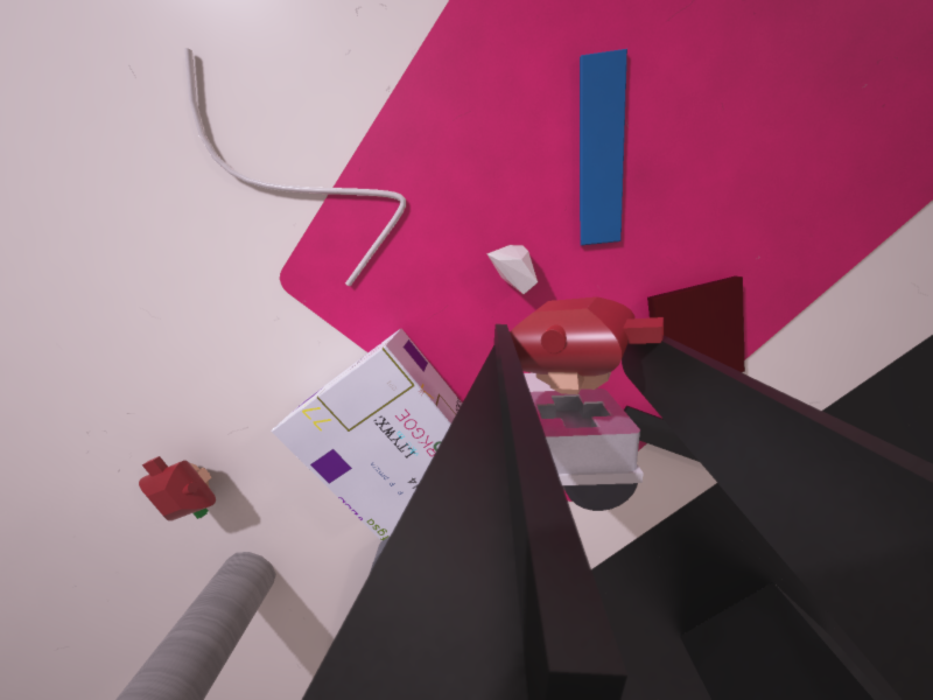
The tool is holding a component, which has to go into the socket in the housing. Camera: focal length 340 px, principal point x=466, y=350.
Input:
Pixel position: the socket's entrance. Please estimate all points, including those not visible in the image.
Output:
x=573, y=409
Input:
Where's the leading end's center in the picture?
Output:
x=574, y=384
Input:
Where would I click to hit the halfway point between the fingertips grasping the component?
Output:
x=562, y=343
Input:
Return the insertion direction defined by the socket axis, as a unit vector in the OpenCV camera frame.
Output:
[0.07, 0.95, 0.30]
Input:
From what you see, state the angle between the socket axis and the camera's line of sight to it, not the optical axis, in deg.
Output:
63°
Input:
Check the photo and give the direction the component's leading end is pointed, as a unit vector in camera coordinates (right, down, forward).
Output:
[0.19, 0.94, 0.29]
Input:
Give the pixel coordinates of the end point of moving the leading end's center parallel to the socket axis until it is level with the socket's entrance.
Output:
x=573, y=423
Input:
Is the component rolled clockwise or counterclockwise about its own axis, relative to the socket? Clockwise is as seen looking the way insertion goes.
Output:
Clockwise
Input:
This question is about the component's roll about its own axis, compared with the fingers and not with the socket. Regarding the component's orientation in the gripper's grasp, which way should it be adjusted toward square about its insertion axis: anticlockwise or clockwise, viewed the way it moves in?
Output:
Anticlockwise
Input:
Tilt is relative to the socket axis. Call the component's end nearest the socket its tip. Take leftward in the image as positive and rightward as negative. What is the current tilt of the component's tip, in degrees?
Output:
-7°
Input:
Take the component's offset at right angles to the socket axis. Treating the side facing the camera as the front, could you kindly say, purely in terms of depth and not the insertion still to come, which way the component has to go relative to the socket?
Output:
Toward the back
